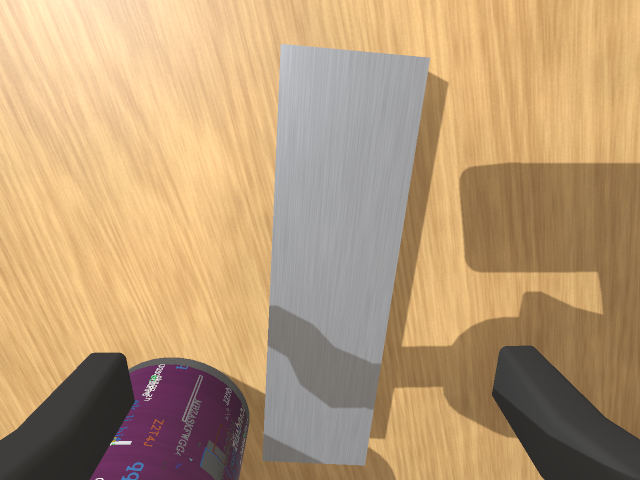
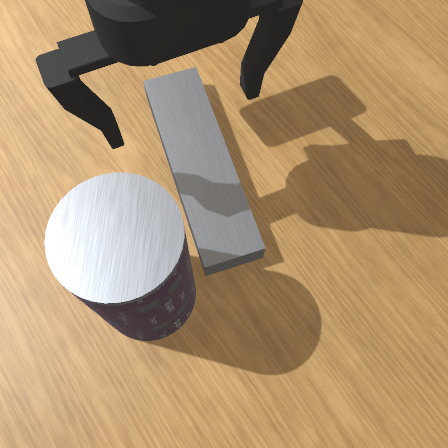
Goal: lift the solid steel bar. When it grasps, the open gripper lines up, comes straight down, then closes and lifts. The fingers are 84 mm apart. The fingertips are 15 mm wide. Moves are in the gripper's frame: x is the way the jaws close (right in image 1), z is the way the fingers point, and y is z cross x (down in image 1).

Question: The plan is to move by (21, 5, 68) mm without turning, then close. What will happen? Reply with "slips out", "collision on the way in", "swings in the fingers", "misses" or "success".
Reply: success
